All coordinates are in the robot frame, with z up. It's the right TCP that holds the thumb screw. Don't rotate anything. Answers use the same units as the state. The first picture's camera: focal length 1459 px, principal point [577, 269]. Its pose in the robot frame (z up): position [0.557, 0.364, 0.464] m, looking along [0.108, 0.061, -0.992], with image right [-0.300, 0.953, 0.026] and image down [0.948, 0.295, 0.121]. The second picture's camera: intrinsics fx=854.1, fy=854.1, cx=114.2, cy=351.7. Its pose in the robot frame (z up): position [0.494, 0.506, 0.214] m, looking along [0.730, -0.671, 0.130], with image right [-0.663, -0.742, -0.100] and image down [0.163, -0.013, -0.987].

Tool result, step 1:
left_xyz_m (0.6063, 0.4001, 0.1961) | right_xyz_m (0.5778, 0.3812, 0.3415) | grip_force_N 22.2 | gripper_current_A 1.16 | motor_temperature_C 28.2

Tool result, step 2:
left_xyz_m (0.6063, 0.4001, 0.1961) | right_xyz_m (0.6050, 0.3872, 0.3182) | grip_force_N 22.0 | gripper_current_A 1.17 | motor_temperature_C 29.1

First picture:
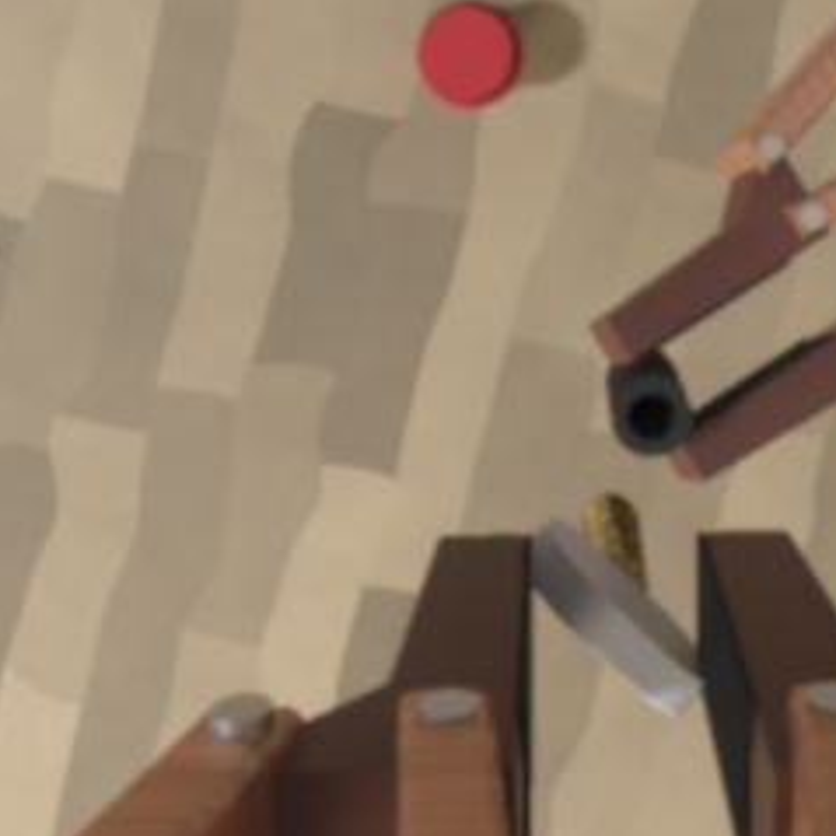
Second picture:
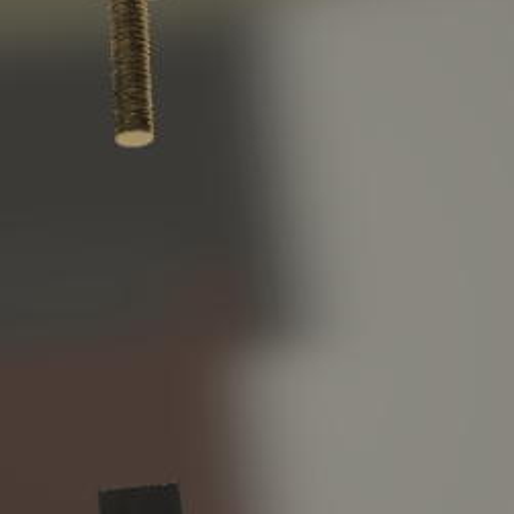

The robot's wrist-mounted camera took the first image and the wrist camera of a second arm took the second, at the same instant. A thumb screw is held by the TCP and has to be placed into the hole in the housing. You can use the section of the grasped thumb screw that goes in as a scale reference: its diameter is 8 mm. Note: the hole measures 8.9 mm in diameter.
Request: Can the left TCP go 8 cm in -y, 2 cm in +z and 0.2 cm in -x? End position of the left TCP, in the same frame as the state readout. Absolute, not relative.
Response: (0.6043, 0.3201, 0.2161)

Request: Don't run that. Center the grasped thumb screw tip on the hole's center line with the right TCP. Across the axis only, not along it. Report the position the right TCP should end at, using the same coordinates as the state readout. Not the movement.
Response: (0.6040, 0.3970, 0.3183)
